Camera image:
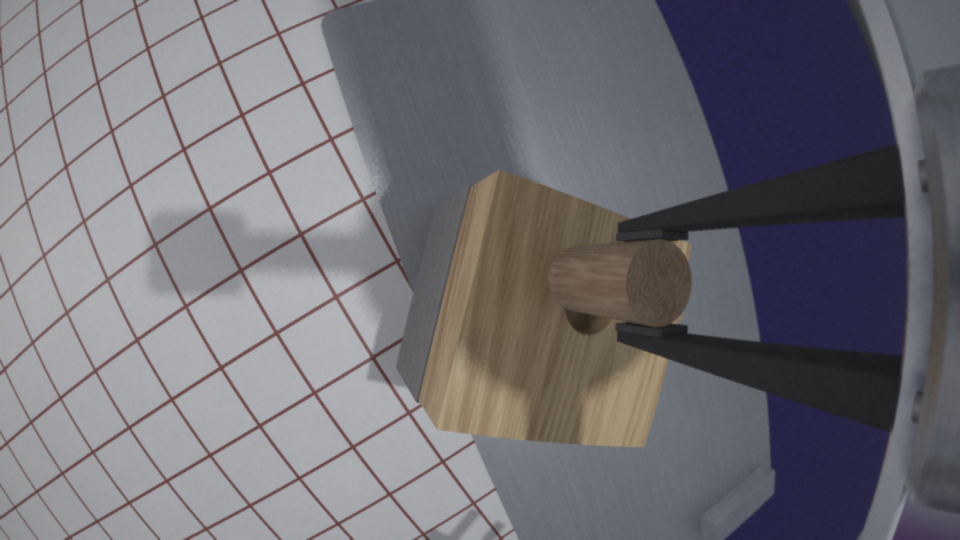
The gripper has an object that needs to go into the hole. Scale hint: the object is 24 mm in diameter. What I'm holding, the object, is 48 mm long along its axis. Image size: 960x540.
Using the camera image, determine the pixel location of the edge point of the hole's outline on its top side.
(596, 273)
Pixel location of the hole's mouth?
(593, 304)
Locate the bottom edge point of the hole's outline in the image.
(589, 334)
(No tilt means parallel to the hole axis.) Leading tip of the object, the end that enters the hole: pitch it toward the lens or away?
Toward the lens
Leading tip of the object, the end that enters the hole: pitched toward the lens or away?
Away
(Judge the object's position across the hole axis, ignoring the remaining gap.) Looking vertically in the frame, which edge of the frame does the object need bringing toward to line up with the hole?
The bottom edge
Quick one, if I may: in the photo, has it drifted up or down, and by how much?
Up, 9.1 mm
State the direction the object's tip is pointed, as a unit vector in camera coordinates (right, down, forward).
[-0.27, -0.01, 0.96]
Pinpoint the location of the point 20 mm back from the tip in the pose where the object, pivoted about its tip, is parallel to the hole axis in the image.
(609, 280)
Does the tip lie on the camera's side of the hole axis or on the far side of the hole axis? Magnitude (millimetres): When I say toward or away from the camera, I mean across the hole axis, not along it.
13.9 mm to the camera's side
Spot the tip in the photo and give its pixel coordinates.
(577, 278)
